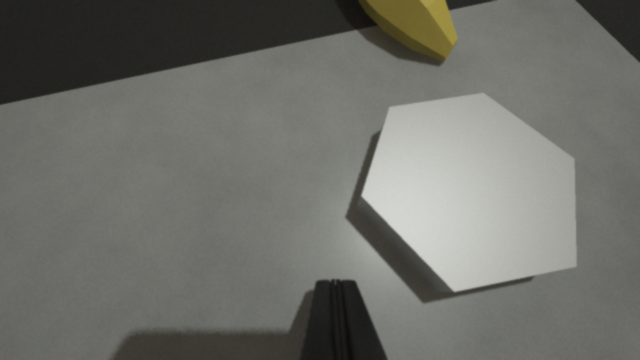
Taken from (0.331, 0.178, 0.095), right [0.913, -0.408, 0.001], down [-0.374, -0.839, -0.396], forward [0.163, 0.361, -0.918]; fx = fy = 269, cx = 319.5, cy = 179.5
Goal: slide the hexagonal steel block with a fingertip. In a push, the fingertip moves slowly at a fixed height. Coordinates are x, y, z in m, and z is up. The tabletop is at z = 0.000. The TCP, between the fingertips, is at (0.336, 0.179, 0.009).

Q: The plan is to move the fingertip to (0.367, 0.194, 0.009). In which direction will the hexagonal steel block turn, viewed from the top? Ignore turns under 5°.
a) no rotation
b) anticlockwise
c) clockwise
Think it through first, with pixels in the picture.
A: The push goes from (335, 285) to (398, 200).
In the picture, it goes mostly up.
The center of mass is at (460, 185). Projected to the push's height, it's at (463, 182).
The push's line passes left of the center of mass.
Pushing up, left of the center of mass, turns it clockwise.
Answer: c

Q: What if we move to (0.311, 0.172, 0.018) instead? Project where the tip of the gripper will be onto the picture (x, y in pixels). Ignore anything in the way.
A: (253, 354)

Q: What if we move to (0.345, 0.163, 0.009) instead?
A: (386, 326)

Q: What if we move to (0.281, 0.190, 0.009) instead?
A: (137, 333)

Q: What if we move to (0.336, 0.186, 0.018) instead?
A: (325, 257)
